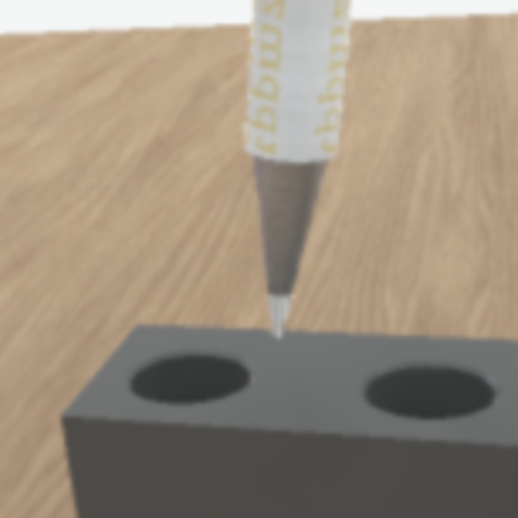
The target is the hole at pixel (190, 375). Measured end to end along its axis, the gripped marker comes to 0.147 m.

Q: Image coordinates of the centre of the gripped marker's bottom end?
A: (277, 335)

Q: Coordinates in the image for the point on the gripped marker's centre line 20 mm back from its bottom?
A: (286, 207)

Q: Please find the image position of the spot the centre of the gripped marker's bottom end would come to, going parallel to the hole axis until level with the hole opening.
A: (278, 361)

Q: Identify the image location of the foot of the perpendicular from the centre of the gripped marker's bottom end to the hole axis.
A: (188, 349)

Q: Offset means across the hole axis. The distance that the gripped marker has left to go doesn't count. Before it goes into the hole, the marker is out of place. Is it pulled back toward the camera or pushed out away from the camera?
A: Pushed out

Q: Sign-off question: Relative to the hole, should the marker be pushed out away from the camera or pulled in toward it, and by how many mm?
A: In toward the camera, 3.6 mm

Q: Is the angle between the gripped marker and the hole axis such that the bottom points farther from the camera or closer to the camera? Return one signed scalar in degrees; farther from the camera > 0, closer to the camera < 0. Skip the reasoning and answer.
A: 1

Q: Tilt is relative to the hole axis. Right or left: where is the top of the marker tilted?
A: right

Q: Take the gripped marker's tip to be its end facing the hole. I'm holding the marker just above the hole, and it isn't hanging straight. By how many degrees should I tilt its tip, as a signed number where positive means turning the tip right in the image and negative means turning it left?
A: 5°
